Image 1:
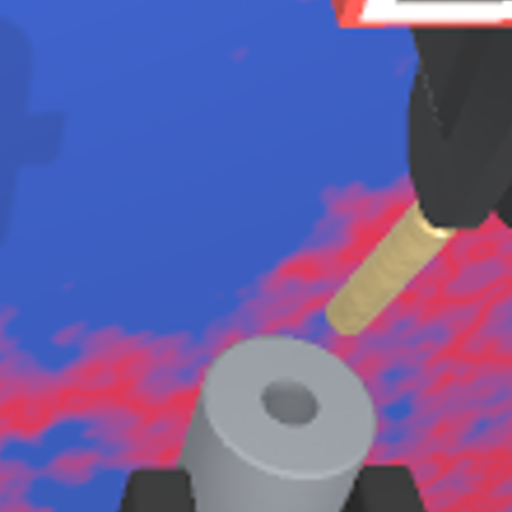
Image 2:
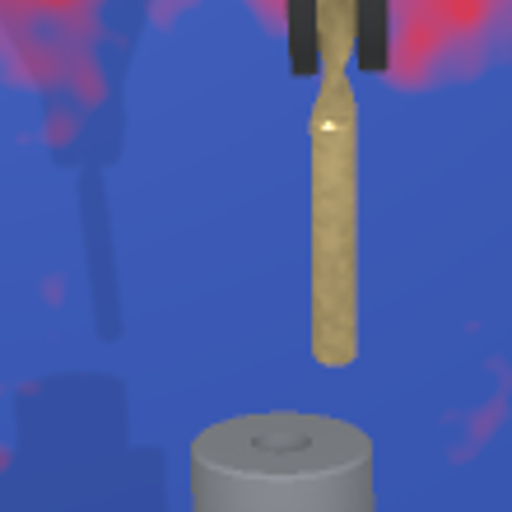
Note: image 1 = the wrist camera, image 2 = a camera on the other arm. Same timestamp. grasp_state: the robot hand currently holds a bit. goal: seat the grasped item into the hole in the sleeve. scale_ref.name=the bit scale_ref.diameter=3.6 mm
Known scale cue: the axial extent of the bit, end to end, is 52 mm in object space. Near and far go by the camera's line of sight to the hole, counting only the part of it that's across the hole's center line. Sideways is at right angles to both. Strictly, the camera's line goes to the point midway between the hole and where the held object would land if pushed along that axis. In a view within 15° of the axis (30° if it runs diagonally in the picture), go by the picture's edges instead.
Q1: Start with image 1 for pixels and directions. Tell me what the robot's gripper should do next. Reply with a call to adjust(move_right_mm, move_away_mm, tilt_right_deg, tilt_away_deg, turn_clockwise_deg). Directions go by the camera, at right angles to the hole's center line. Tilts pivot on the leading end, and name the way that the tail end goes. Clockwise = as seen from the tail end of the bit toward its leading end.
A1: adjust(-1.7, -6.6, -8, 16, 0)
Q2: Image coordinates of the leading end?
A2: (345, 316)
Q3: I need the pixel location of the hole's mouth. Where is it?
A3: (289, 402)
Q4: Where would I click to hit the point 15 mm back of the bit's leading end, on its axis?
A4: (403, 253)
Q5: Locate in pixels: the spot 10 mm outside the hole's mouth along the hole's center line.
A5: (316, 333)
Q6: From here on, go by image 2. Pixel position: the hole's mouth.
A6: (281, 442)
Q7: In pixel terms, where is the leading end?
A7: (334, 356)
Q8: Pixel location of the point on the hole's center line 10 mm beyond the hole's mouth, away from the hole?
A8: (279, 326)
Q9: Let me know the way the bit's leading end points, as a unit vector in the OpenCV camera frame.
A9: [0.06, 0.86, 0.50]
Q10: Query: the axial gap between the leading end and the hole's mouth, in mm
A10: 5.7 mm
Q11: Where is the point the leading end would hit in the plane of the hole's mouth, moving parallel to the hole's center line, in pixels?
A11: (335, 420)
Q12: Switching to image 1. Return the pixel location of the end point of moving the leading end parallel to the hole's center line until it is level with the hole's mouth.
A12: (329, 355)
